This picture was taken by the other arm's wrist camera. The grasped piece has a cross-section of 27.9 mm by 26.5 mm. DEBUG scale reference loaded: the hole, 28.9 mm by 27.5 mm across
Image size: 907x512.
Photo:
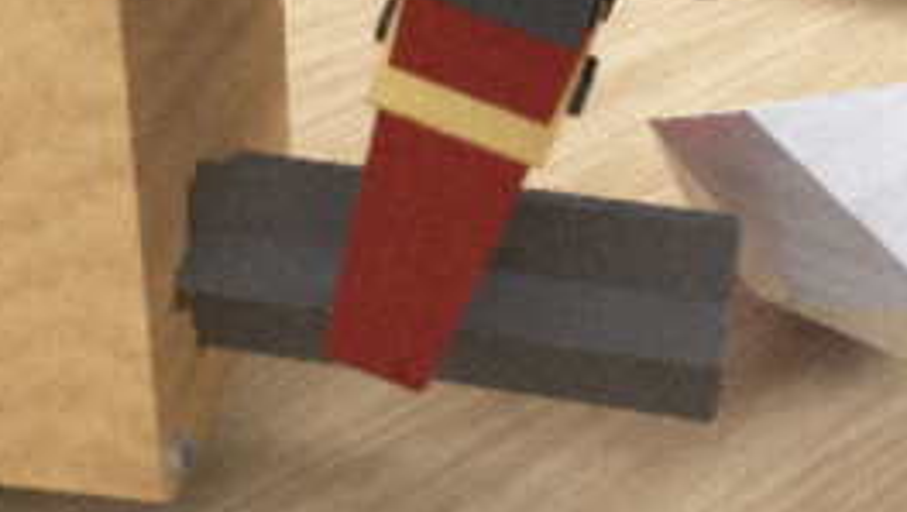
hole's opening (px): (203, 255)
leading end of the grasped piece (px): (207, 239)
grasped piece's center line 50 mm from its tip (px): (570, 290)
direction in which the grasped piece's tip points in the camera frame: [-0.98, -0.13, 0.18]
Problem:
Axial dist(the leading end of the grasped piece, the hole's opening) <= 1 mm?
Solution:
yes
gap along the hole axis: 0.9 mm
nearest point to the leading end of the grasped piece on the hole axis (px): (210, 256)
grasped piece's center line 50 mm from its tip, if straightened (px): (573, 268)
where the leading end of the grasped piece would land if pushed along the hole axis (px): (200, 239)
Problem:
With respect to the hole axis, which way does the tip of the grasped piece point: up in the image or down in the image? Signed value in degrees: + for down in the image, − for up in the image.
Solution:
-3.4
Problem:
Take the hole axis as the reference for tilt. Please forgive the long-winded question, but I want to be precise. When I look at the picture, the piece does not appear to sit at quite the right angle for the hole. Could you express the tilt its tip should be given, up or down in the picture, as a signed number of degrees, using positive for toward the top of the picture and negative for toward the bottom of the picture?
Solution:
-3.4°
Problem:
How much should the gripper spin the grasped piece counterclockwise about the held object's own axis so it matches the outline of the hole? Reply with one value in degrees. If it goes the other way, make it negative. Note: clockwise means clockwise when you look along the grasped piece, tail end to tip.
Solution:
2.4
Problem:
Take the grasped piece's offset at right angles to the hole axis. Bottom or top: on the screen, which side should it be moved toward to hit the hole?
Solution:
bottom
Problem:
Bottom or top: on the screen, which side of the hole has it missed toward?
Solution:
top
